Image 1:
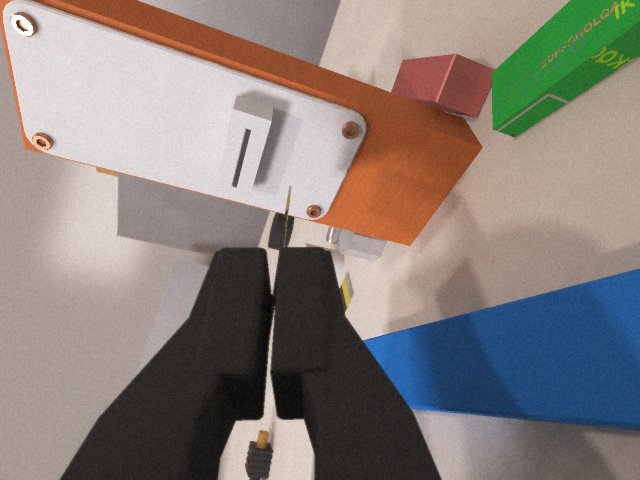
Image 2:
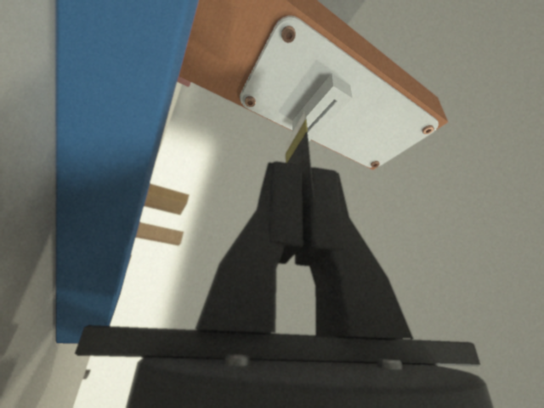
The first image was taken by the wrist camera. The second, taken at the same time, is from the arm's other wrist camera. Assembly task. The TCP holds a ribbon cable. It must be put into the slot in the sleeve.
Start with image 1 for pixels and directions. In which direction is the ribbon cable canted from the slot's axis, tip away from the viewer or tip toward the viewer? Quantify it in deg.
0°
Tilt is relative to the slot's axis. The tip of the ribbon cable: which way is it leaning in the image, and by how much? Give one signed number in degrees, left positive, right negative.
-4°
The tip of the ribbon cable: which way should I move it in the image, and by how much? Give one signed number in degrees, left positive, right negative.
4°
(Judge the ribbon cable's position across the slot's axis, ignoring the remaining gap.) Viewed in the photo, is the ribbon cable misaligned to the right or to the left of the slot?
Right
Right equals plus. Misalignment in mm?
15.3 mm
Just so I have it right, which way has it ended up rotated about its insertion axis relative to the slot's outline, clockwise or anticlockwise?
Anticlockwise
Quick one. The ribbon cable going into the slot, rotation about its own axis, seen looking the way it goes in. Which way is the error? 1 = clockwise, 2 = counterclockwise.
2
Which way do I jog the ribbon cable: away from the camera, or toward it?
toward
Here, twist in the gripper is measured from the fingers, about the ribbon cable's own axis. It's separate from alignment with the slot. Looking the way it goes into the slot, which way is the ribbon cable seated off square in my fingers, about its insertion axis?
Clockwise
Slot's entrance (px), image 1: (241, 160)
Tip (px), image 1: (286, 215)
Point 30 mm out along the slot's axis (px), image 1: (226, 226)
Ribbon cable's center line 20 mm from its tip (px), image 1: (278, 267)
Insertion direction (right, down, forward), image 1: [-0.03, -0.70, 0.72]
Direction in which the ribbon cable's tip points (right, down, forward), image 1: [0.04, -0.68, 0.73]
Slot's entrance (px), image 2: (320, 116)
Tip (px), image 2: (294, 130)
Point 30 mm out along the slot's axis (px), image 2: (323, 167)
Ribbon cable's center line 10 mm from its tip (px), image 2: (295, 149)
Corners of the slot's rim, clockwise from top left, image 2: (334, 99), (336, 101), (307, 131), (305, 130)
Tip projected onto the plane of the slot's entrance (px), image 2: (294, 100)
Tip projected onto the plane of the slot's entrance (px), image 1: (289, 177)
